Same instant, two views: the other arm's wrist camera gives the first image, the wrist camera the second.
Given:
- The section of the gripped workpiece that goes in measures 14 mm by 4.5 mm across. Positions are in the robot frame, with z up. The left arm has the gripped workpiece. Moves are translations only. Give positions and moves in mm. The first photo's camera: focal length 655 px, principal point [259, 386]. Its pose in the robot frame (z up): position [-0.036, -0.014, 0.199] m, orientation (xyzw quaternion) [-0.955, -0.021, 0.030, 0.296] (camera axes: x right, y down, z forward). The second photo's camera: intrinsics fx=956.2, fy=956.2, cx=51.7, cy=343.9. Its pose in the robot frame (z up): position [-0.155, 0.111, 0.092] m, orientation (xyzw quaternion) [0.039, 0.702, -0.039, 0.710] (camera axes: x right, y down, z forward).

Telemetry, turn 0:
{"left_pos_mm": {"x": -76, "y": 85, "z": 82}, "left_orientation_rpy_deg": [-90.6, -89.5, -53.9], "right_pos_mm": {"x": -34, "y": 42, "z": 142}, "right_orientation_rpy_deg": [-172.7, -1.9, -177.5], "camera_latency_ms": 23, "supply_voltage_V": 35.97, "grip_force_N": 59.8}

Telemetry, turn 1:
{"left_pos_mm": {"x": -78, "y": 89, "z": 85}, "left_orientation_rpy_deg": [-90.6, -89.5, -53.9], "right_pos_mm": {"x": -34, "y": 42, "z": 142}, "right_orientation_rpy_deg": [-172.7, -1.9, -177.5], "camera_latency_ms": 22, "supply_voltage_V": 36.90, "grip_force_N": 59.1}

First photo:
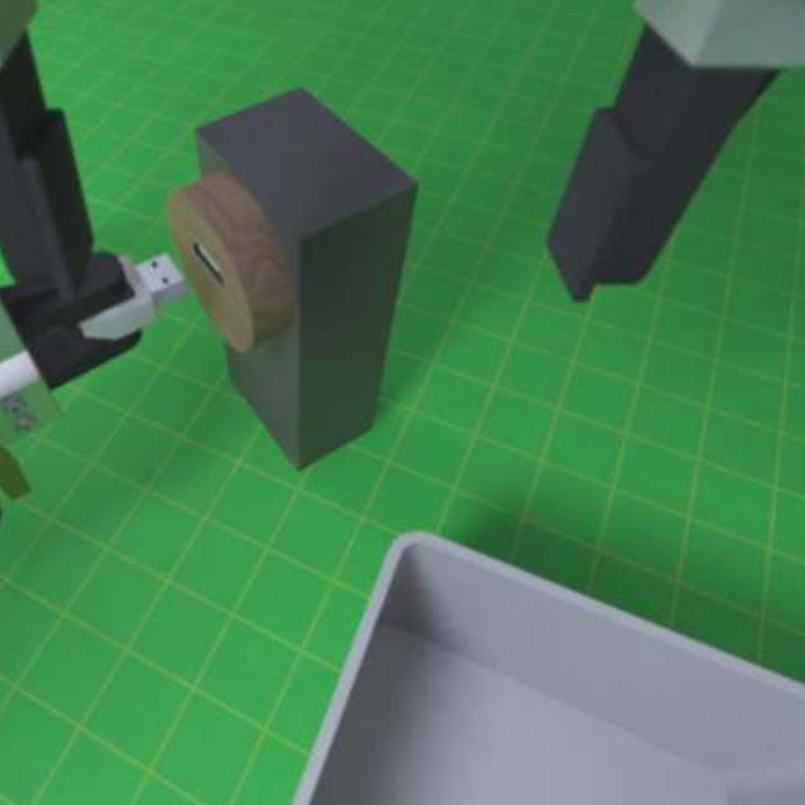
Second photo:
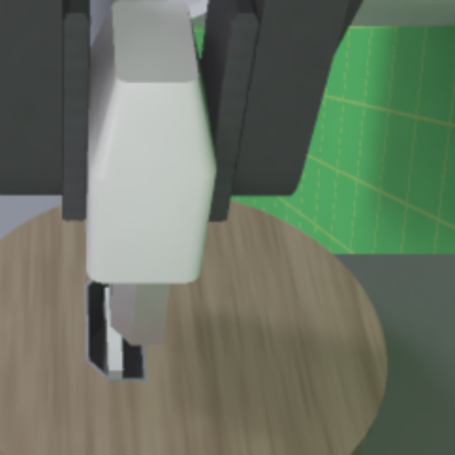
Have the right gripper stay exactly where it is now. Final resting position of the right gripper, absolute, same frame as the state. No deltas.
{"x": -34, "y": 42, "z": 142}

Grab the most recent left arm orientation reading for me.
[-90.6, -89.5, -53.9]

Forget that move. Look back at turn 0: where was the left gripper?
{"x": -76, "y": 85, "z": 82}

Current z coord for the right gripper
142
